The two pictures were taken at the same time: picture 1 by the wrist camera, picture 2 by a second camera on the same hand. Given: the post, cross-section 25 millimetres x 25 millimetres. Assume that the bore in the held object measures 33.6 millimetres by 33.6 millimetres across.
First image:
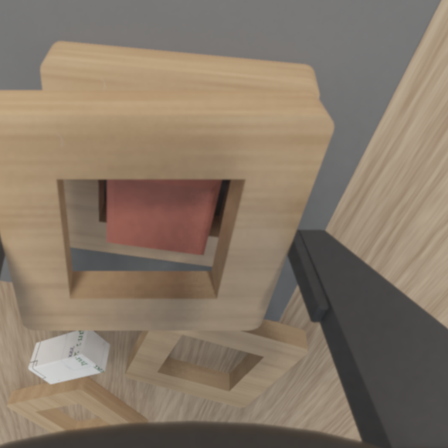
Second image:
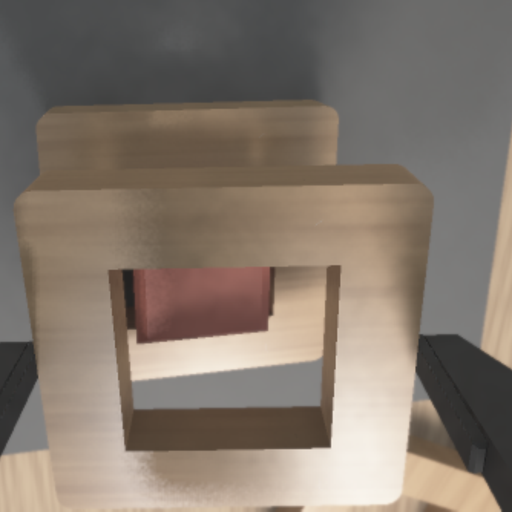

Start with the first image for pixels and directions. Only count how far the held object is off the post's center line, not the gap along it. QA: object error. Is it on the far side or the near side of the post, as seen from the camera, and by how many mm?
Near side, 5.2 mm

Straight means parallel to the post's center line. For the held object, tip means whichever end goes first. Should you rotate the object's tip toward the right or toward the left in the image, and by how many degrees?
Toward the right, 9°

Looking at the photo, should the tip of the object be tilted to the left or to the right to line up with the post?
To the right.

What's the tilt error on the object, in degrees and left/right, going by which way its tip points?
9° left

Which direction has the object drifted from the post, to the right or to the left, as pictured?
It has drifted to the left.

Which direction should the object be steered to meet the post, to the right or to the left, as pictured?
It should be steered to the right.

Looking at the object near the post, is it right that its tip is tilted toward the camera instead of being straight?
No
